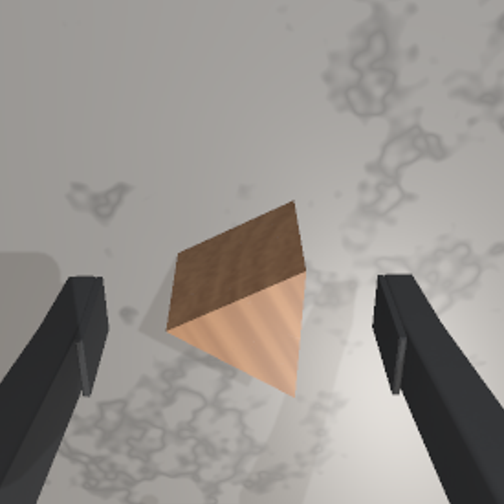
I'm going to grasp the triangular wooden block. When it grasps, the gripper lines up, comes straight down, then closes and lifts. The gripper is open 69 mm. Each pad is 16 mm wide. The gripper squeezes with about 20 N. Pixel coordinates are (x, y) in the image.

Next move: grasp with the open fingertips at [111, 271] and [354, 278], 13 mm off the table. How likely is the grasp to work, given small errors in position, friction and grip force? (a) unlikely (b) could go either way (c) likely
c
